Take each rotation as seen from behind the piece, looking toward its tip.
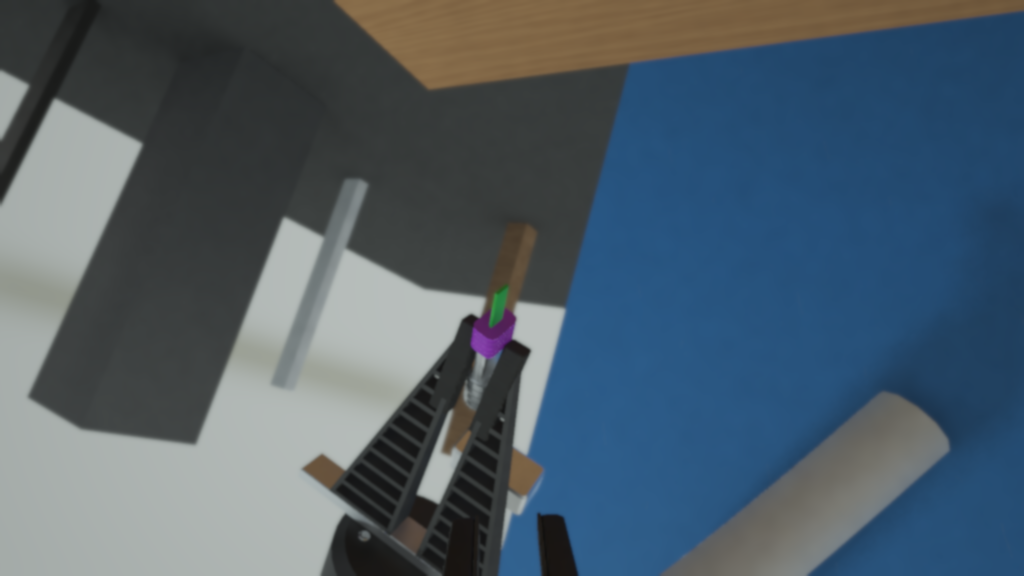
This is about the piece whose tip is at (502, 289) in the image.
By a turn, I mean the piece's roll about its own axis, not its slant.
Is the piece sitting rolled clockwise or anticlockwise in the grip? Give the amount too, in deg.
7° anticlockwise
